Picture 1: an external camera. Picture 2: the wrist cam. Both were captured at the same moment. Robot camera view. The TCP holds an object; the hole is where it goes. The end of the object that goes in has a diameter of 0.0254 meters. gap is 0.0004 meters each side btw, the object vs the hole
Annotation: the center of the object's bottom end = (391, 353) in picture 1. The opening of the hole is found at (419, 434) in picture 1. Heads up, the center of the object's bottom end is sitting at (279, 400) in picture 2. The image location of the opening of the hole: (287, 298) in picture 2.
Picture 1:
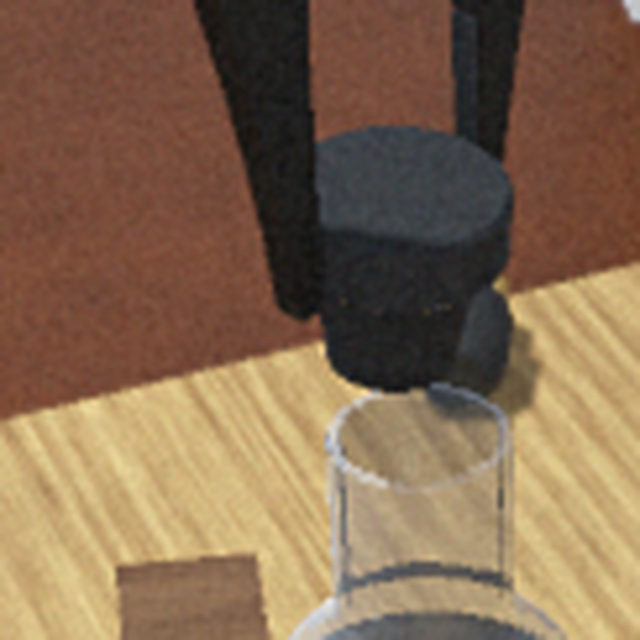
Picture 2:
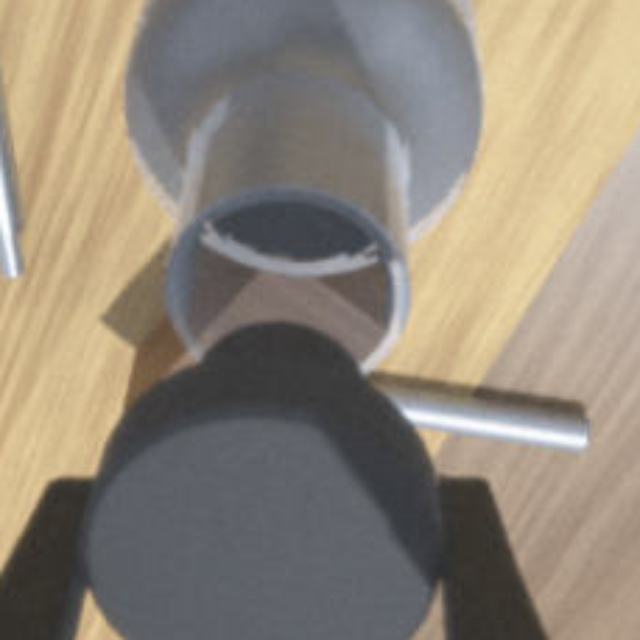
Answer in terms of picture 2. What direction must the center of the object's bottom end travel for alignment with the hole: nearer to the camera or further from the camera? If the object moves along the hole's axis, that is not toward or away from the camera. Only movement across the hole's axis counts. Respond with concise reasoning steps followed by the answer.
Picture 2: leading end at (279, 400), hole at (287, 298)
Picture 1: leading end at (391, 353), hole at (419, 434)
Let g be the gap along the axis, d the offset away from picture 2's camera, and s the offset to the right in picture 2
s ≈ 0.1 mm
In picture 2 it looks 11.8 mm out along the axis: 0.52 g + 0.85 d = 11.8
In picture 1 it looks 13.0 mm out along the axis: 0.82 g + 0.44 d - 0.37 s = 13.0
Solving: g = 12.6 mm, d = 6.2 mm
So: nearer
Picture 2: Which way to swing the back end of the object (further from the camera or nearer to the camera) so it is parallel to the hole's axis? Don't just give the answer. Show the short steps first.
Leading end at (279, 400)
30 mm back along its center line: (262, 554)
If it were straight, that would be at (263, 575)
The difference has a component of 20.4 px nearer to the camera
At about 7.5 px/mm, that's 20.4 / 7.5 = 2.7 mm
Its back end leans asin(2.7 / 30) = 5° that way, so its leading end points further from the camera
So: further
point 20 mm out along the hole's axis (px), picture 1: (415, 329)
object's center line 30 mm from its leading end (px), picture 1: (398, 196)
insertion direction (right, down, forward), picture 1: [0.06, 0.83, 0.55]
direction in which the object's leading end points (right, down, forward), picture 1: [0.00, 0.80, 0.60]
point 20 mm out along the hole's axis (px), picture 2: (278, 394)
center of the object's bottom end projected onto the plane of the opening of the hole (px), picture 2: (284, 340)
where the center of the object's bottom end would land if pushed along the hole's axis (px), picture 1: (393, 418)
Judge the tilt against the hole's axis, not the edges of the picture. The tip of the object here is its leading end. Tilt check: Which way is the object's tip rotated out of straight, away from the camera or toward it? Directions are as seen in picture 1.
The tip is rotated 4° away from the camera.
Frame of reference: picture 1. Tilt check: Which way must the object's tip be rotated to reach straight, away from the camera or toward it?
The tip must be rotated 4° toward the camera.
